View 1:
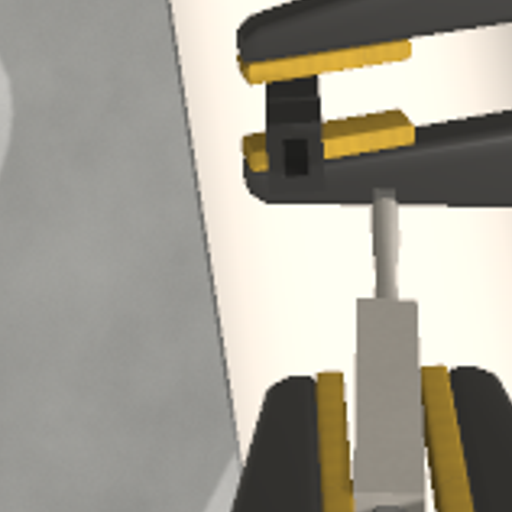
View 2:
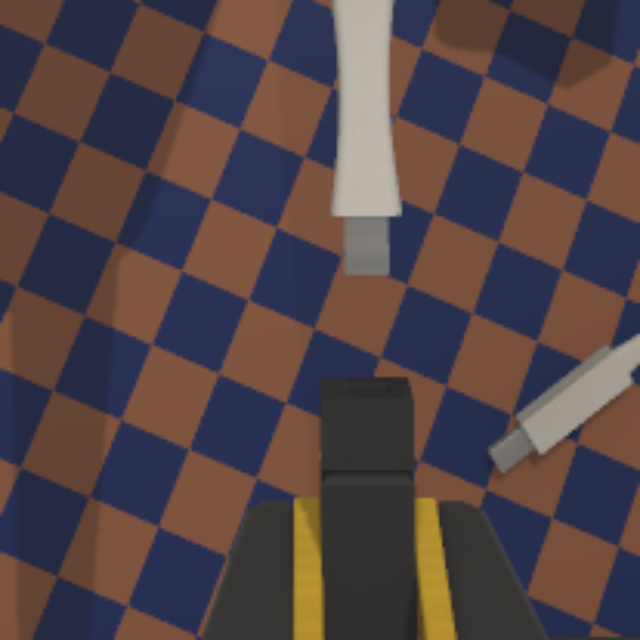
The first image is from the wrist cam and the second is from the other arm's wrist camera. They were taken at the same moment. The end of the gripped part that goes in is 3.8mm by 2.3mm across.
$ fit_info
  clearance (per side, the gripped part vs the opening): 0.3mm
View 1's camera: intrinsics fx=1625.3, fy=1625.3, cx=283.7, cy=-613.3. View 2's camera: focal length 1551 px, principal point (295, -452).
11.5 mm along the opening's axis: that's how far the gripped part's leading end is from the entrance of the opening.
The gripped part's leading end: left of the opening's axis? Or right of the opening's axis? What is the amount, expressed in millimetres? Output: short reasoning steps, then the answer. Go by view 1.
Tip at (385, 205), opening at (295, 158)
Gap along the axis ≈ 11.5 mm
Pushed straight in, it lands at (377, 155)
Its miss has a component of 82.2 px right
Scale that way ≈ 8.6 px/mm
Offset = 82.2 / 8.6 = 9.6 mm
Final answer: Right, 9.6 mm
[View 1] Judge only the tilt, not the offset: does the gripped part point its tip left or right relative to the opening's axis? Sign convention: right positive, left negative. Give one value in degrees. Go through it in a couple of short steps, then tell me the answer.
Tip at (385, 205)
30 mm back along its center line: (387, 375)
If it were straight, that would be at (410, 372)
The difference has a component of 22.8 px left
At about 11.01 px/mm, that's 22.8 / 11.01 = 2.1 mm
Its back end leans asin(2.1 / 30) = 4° that way, so its tip points right
Final answer: +4
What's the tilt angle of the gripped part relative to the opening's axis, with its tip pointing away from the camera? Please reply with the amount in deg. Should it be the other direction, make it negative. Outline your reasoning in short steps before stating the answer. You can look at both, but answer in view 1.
If it were straight, the gripped part would be seen about 27° from end-on
It's seen about 27° from end-on
Its back end leans 27 - 27 = 0°
Final answer: 0
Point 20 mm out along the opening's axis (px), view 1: (299, 250)
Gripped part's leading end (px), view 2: (367, 272)
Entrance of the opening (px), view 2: (365, 388)
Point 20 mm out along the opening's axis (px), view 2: (363, 152)
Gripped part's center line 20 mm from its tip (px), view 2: (362, 29)
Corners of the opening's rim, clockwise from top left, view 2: (341, 383), (388, 383), (390, 392), (342, 392)
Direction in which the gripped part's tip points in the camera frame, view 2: [0.01, 0.95, -0.31]
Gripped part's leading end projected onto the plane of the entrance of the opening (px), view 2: (368, 420)
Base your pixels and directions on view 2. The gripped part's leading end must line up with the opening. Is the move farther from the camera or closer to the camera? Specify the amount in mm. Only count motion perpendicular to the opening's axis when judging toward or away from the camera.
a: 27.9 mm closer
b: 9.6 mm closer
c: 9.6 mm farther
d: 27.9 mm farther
c
